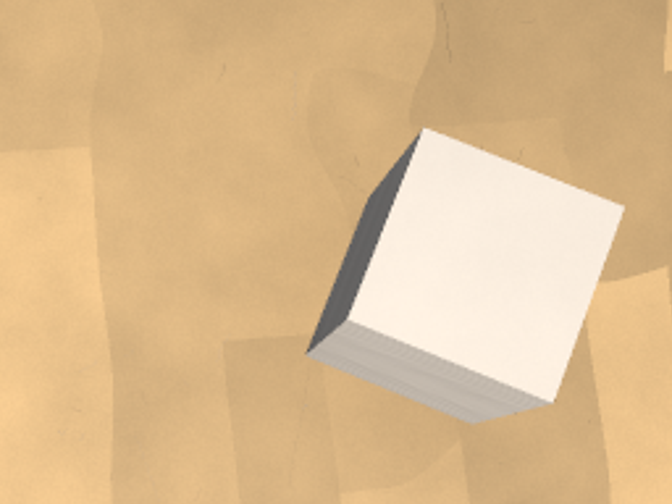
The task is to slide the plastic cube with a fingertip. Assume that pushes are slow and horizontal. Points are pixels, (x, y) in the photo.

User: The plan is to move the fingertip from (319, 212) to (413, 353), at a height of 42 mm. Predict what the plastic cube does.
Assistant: It slides, and turns counterclockwise by about 35° (seen from above).
